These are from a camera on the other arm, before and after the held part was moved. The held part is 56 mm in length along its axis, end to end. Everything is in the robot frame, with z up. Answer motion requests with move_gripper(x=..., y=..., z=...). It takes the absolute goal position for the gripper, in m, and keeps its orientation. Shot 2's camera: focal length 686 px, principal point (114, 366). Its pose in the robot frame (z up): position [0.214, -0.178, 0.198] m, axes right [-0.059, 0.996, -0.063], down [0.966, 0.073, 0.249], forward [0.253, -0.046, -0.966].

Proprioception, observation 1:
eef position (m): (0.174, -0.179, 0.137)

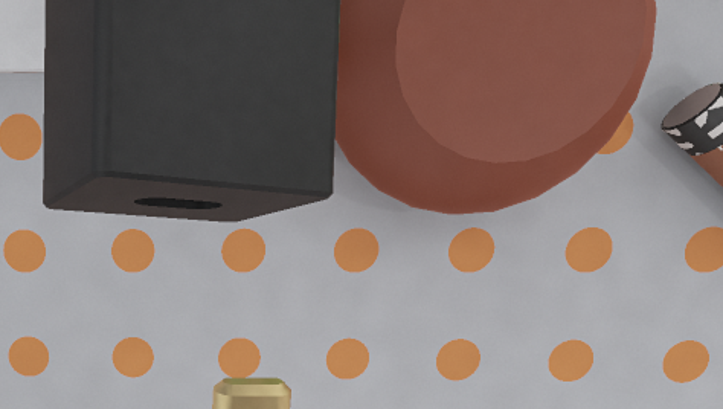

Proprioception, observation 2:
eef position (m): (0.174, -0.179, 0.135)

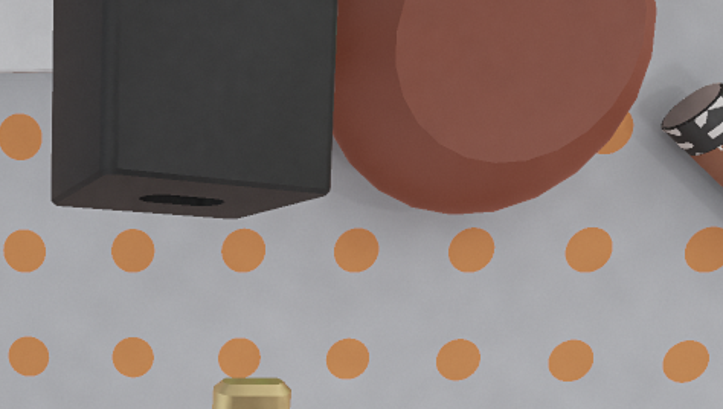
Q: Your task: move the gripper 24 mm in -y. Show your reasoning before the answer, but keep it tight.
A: Now at (0.174, -0.179, 0.135)
Move by (0.000, -0.024, 0.000)
x: 0.174 + 0.000 = 0.174
y: -0.179 - 0.024 = -0.203
z: 0.135 + 0.000 = 0.135
Answer: move_gripper(x=0.174, y=-0.203, z=0.135)
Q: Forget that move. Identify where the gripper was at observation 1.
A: (0.174, -0.179, 0.137)
